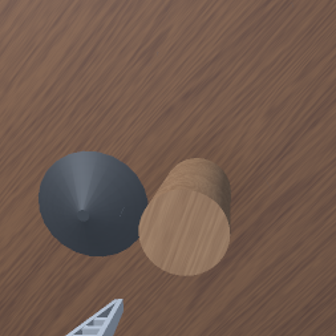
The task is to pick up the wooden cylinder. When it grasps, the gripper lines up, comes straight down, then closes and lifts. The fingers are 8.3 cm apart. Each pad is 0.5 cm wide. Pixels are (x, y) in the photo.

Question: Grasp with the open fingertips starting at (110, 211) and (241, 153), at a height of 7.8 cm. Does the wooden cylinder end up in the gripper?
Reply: No.
